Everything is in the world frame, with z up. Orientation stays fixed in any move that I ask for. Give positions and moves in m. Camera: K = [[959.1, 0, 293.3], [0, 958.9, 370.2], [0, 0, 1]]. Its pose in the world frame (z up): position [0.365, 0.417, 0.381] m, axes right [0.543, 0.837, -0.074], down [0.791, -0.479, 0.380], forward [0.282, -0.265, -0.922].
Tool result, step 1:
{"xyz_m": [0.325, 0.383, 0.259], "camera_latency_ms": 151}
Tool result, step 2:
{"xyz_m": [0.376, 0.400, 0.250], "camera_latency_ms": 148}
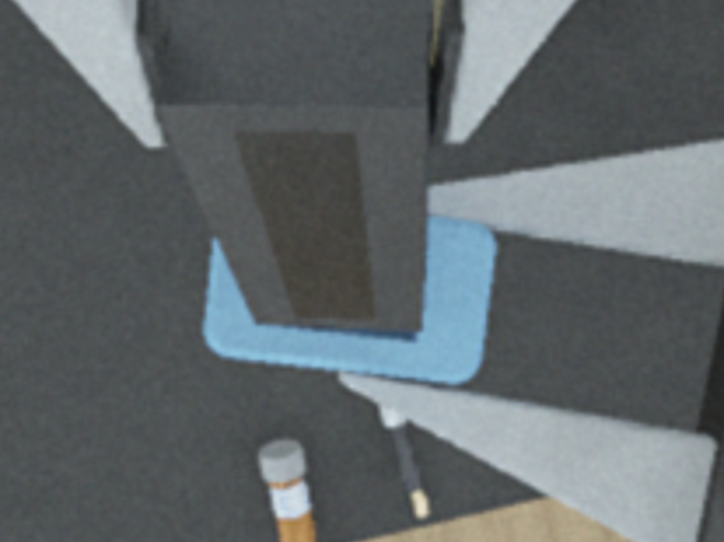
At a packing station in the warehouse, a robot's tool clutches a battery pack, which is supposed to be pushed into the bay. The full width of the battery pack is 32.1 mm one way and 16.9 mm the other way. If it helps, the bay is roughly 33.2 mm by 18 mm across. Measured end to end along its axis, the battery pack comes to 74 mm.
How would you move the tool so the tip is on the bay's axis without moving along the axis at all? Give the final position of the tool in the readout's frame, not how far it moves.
[0.376, 0.400, 0.250]
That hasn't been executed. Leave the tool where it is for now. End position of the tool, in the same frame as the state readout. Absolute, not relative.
[0.376, 0.400, 0.250]
